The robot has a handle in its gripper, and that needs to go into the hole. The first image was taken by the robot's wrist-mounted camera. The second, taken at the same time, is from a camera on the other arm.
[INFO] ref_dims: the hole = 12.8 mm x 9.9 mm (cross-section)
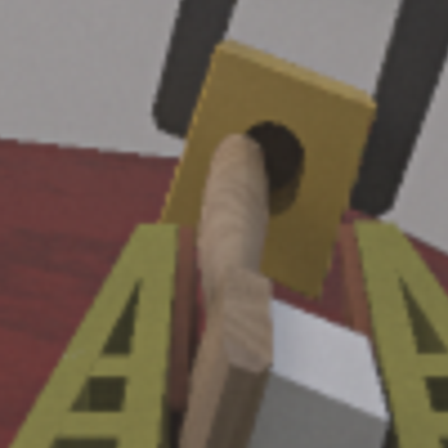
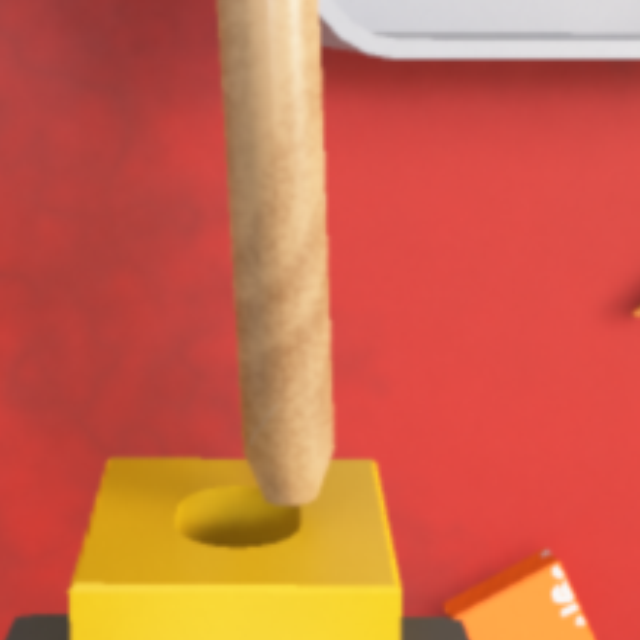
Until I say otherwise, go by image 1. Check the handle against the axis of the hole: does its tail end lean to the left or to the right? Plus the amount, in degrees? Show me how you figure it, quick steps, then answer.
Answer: Leading end at [235, 167]
50 mm back along its center line: [232, 250]
If it were straight, that would be at [214, 214]
The difference has a component of 16.6 px to the right
At about 9.26 px/mm, that's 16.6 / 9.26 = 1.8 mm
Its tail end leans asin(1.8 / 50) = 2° that way, so its leading end points to the left
=> 2° right
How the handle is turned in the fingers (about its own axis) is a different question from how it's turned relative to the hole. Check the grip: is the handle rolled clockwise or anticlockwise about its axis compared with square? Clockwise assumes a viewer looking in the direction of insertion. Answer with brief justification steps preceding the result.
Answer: Across its leading end, its midline runs from [221, 161] to [250, 173]
Square in the fingers, that would run from [220, 167] to [251, 167]
So it's rolled about 21° clockwise
=> Clockwise
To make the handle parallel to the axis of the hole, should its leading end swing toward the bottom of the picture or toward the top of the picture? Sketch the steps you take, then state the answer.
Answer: Leading end at [235, 167]
50 mm back along its center line: [232, 250]
If it were straight, that would be at [214, 214]
The difference has a component of 35.4 px toward the bottom of the picture
At about 10.15 px/mm, that's 35.4 / 10.15 = 3.5 mm
Its tail end leans asin(3.5 / 50) = 4° that way, so its leading end points toward the top of the picture
=> Down
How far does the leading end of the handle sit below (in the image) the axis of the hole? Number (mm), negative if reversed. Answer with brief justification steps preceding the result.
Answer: Leading end at [235, 167], hole at [266, 169]
Gap along the axis ≈ 1.5 mm
Pushed straight in, it lands at [236, 166]
Its miss has a component of 2.6 px toward the top of the picture
Scale that way ≈ 7.74 px/mm
Offset = 2.6 / 7.74 = 0.3 mm
=> -0.3
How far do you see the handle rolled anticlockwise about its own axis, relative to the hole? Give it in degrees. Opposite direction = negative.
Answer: 0
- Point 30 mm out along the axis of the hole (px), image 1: [260, 195]
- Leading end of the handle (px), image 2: [290, 492]
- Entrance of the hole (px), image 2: [238, 515]
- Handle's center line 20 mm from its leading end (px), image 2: [278, 239]
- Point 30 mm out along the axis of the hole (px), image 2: [238, 125]
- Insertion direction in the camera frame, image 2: [0.00, 0.92, 0.40]
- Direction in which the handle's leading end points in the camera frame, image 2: [0.05, 0.93, 0.35]
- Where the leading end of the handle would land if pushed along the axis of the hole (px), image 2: [290, 510]
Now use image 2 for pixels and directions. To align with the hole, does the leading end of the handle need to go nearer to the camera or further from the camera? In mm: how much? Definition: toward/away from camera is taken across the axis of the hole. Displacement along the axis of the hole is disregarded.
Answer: 1.2 mm nearer
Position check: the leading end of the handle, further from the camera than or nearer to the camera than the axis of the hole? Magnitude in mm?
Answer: 1.2 mm further
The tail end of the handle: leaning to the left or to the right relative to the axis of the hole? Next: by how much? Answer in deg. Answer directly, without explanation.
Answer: 3° left
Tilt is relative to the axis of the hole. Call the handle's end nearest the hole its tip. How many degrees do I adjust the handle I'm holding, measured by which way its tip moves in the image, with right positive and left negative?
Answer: -3°
